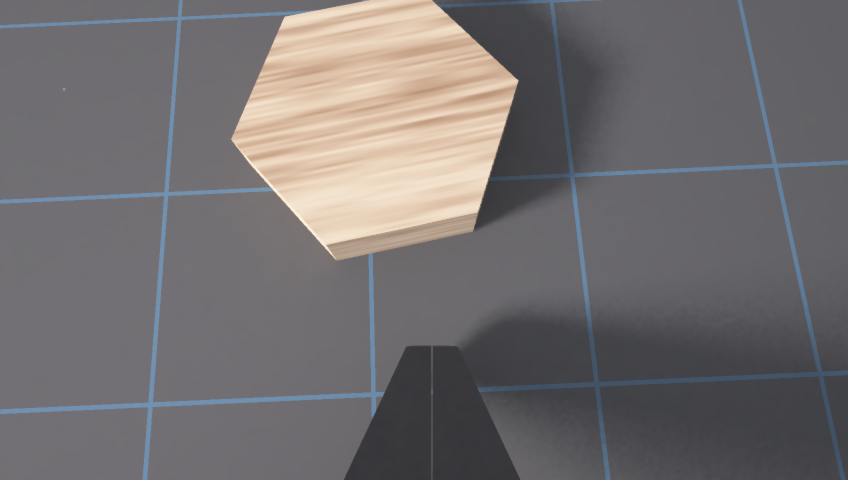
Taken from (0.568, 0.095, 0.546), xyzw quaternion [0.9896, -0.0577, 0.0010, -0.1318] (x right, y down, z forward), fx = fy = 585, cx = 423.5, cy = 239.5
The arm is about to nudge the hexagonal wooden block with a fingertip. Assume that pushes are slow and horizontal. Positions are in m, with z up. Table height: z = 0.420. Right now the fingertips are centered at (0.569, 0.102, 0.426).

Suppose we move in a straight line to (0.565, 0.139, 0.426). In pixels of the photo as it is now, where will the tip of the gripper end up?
(393, 192)

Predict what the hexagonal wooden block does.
It slides along with almost no turn.
